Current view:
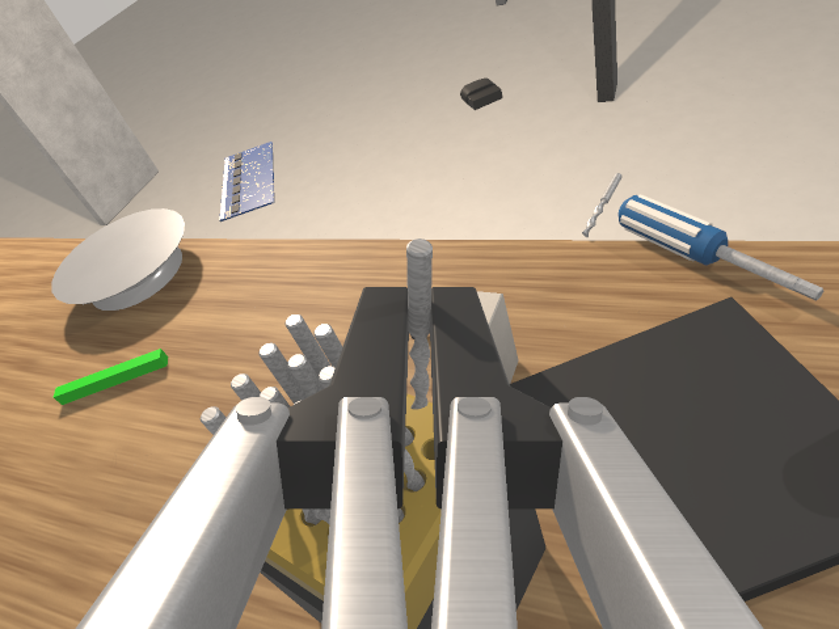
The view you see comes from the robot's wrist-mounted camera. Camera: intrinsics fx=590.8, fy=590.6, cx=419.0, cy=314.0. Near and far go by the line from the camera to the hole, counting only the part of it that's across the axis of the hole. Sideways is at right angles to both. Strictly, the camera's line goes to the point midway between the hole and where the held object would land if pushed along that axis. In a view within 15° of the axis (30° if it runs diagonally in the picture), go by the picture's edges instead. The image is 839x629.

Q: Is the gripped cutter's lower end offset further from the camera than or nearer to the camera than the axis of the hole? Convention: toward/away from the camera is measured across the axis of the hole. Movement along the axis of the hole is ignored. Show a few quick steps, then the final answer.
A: Bottom at [419, 405], hole at [433, 449]
Gap along the axis ≈ 18.0 mm
Pushed straight in, it lands at [436, 442]
Its miss has a component of 4.4 px further from the camera
Scale that way ≈ 3.09 px/mm
Offset = 4.4 / 3.09 = 1.4 mm
Answer: further
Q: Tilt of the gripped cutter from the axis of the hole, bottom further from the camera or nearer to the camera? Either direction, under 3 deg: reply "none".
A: further
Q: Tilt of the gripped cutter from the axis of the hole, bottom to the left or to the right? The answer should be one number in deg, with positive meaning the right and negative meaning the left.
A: -12
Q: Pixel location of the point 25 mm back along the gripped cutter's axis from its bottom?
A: [419, 346]
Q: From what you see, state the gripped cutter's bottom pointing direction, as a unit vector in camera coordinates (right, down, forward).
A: [0.00, 0.64, 0.77]
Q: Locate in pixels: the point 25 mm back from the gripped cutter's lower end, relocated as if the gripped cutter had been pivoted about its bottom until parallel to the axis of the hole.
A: [390, 341]
